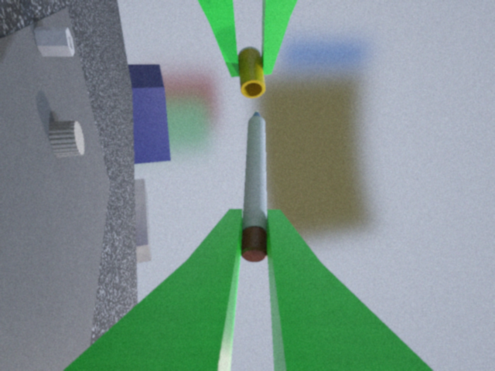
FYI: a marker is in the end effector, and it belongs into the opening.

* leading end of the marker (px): [256, 110]
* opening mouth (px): [252, 89]
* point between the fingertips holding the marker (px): [254, 223]
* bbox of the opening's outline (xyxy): [243, 82, 262, 96]
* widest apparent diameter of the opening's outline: 19 px
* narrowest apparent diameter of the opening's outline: 14 px
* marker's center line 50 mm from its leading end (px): [255, 148]
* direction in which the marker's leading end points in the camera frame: [0.03, -0.70, 0.72]
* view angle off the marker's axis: 30 degrees
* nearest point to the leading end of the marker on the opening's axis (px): [254, 101]
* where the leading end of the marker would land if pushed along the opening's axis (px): [255, 99]
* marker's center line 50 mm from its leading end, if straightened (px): [262, 164]

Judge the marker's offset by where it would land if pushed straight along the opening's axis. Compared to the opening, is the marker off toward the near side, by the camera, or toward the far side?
Toward the far side, 11 mm.

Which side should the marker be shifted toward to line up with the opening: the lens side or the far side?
the lens side

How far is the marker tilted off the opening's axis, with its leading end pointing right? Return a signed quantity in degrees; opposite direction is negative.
+4

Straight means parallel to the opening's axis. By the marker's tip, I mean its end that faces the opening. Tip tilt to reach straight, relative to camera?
19° toward the camera.

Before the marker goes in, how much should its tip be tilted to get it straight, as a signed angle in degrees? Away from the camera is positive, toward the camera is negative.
-19°
